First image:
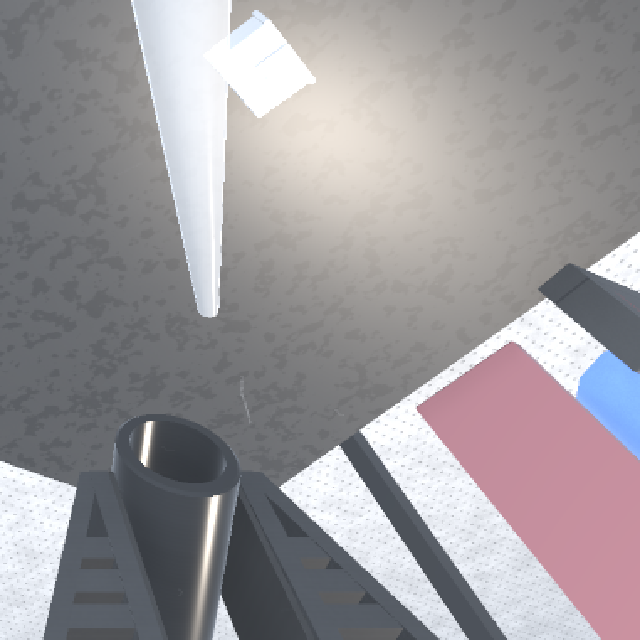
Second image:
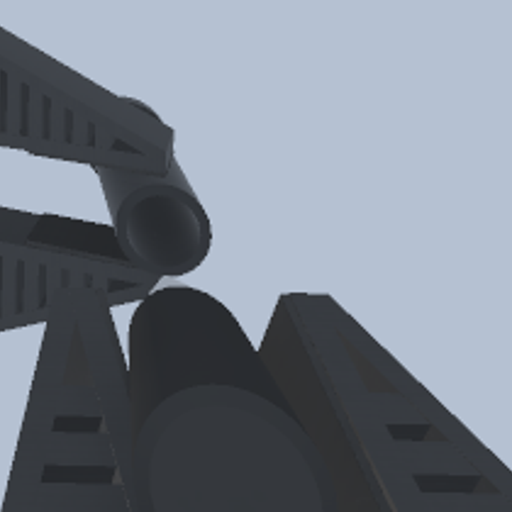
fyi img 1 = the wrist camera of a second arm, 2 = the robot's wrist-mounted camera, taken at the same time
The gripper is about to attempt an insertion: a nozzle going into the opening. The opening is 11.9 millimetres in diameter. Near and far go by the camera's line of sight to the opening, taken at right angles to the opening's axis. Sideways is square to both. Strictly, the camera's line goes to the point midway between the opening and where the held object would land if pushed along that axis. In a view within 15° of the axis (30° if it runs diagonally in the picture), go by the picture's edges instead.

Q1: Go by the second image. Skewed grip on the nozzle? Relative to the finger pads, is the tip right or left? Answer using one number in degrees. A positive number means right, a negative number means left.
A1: 18
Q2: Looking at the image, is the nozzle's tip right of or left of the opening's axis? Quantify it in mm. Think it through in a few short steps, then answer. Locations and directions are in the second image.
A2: Tip at (167, 283), opening at (163, 231)
Gap along the axis ≈ 22.3 mm
Pushed straight in, it lands at (147, 230)
Its miss has a component of 14.6 px left
Scale that way ≈ 5.97 px/mm
Offset = 14.6 / 5.97 = 2.4 mm
Answer: 2.4 mm left
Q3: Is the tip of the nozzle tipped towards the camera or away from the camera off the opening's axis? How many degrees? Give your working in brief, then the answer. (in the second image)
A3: Tip at (167, 283)
50 mm back along its center line: (186, 343)
If it were straight, that would be at (243, 481)
The difference has a component of 138.8 px towards the camera
At about 10.35 px/mm, that's 138.8 / 10.35 = 13.4 mm
Its back end leans asin(13.4 / 50) = 16° that way, so its tip points away from the camera
Answer: 16° away
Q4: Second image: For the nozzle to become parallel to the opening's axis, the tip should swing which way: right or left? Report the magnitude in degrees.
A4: 0°
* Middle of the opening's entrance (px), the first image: (176, 450)
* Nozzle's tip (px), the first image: (208, 310)
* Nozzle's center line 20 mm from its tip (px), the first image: (195, 166)
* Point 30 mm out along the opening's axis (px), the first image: (205, 243)
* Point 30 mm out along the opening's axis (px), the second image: (195, 306)
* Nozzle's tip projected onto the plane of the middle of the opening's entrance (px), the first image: (186, 464)
